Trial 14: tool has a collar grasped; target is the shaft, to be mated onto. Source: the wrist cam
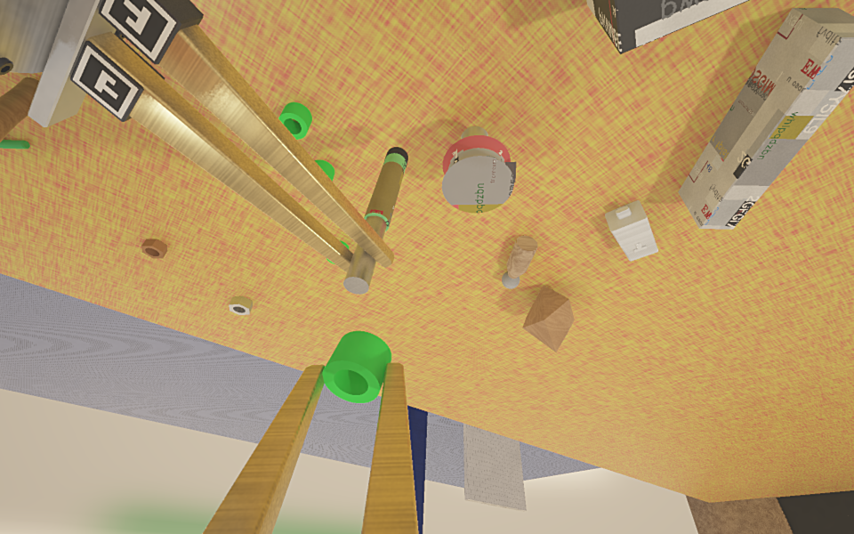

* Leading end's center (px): (365,351)
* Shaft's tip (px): (356,285)
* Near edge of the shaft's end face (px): (358,277)
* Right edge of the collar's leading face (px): (391,361)
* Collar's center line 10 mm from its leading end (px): (354,375)
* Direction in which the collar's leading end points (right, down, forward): [0.19, -0.51, 0.83]
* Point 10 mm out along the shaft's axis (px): (349,306)
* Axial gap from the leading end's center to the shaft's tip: 29.7 mm
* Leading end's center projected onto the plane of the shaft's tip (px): (383,281)
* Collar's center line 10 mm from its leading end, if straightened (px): (358,380)
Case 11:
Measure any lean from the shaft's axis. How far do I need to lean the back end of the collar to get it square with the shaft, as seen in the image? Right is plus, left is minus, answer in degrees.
9°
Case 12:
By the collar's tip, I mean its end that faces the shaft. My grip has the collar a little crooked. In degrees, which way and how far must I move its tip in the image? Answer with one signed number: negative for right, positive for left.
9°
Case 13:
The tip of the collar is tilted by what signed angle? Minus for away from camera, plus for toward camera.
-11°
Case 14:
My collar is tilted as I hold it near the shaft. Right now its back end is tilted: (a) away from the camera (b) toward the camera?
b
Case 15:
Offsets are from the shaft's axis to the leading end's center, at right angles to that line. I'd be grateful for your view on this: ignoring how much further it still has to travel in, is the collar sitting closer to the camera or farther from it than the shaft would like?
closer
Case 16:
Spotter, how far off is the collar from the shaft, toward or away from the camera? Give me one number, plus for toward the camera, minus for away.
+6.6 mm
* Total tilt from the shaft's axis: 14°
